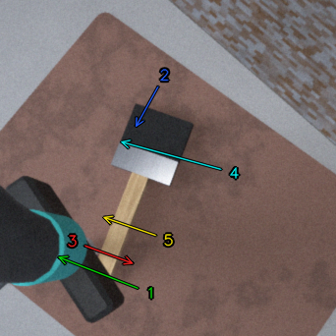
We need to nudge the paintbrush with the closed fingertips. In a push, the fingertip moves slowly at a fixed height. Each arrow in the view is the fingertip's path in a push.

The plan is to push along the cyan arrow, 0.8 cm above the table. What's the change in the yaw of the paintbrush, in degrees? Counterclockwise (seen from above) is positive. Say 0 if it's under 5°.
35

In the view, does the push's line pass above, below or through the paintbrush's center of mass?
Above it

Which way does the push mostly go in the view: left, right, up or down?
left

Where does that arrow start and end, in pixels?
From [221, 169] to [121, 142]
